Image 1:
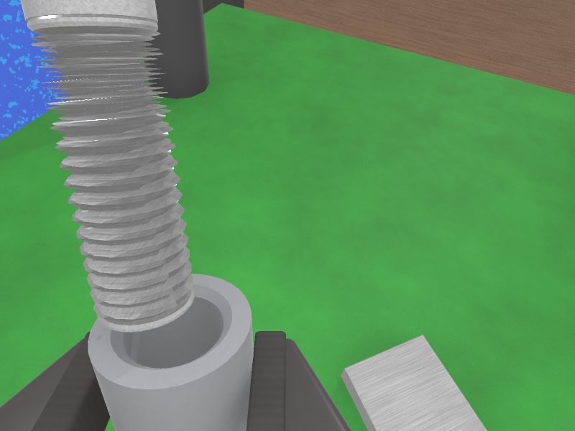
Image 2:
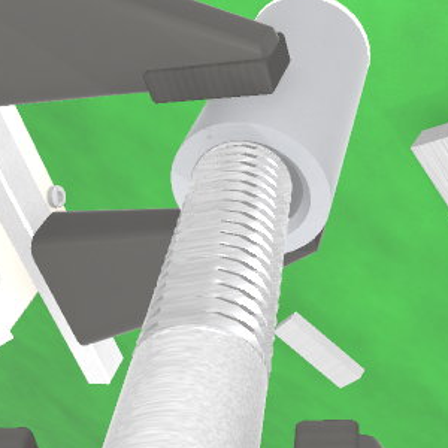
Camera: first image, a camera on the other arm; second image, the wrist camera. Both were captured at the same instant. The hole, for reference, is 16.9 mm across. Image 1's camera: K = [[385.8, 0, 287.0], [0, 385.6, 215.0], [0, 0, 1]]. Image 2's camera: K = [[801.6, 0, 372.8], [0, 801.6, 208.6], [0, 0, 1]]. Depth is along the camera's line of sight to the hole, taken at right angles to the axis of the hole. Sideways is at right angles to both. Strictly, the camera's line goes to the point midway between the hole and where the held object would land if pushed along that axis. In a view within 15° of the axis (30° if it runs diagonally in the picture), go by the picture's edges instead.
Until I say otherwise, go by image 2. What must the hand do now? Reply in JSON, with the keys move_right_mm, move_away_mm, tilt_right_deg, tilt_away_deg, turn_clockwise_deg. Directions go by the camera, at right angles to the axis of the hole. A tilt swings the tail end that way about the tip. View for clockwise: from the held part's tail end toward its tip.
{"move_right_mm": 1.7, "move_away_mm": 3.7, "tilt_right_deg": -6, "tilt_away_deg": 6, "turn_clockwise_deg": 0}
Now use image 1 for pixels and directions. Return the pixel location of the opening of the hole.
(173, 321)
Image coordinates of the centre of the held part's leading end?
(148, 305)
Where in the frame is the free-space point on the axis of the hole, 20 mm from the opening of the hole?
(154, 219)
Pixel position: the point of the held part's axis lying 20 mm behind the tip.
(127, 191)
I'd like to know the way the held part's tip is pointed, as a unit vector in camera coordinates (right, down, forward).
[0.03, 0.94, 0.35]
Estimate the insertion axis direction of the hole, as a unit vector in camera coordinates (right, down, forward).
[0.00, 0.88, 0.48]
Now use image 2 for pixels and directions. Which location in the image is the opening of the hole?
(250, 192)
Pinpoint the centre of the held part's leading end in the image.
(243, 182)
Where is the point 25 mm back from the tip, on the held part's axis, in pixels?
(221, 281)
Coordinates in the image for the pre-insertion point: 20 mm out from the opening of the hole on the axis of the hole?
(217, 272)
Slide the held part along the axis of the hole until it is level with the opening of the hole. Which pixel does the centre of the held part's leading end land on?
(247, 172)
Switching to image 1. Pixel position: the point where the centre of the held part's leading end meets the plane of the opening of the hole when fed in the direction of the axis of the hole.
(151, 318)
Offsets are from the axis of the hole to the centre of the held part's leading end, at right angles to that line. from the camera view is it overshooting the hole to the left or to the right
to the left
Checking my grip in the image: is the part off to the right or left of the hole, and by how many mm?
Left, 3.4 mm
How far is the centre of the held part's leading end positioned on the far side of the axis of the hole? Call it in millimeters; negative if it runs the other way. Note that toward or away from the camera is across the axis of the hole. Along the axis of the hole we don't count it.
+2.2
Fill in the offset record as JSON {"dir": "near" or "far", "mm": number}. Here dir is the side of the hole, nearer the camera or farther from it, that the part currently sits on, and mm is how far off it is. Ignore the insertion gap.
{"dir": "far", "mm": 2.2}
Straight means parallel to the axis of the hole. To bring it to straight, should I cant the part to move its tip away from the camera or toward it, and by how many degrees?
Tip away from the camera, 8°
